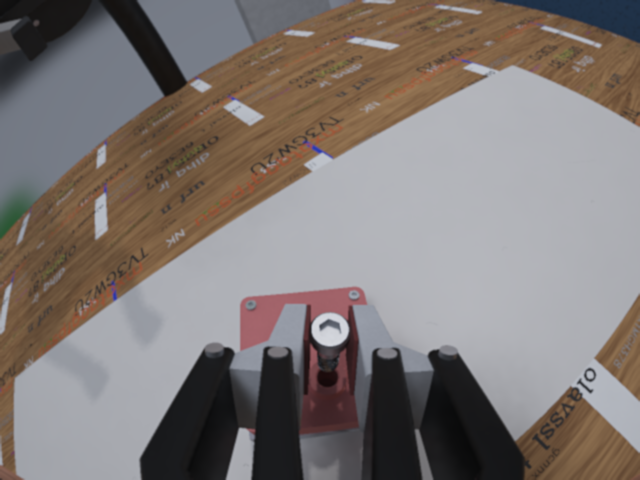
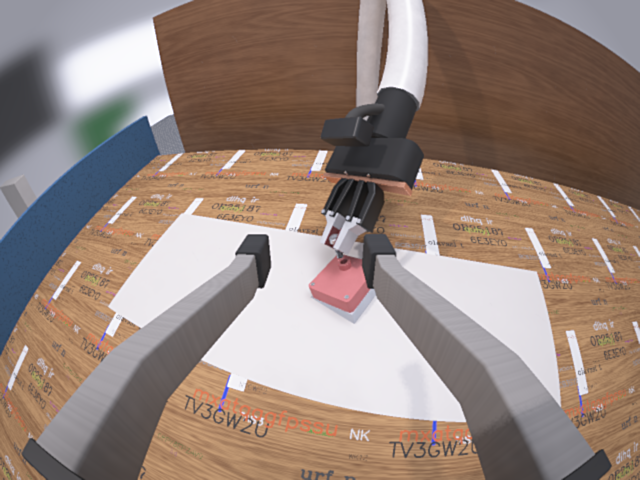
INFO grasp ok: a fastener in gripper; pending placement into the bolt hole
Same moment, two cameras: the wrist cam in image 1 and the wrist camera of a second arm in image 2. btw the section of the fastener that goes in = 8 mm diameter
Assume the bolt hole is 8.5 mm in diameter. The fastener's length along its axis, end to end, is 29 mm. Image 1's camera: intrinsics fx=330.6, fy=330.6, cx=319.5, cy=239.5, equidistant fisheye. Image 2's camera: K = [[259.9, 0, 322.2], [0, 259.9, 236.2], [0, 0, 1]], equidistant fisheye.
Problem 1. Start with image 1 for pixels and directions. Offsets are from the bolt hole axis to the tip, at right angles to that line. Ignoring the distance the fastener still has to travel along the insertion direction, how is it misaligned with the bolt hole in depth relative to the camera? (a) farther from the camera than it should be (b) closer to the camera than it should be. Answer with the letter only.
a
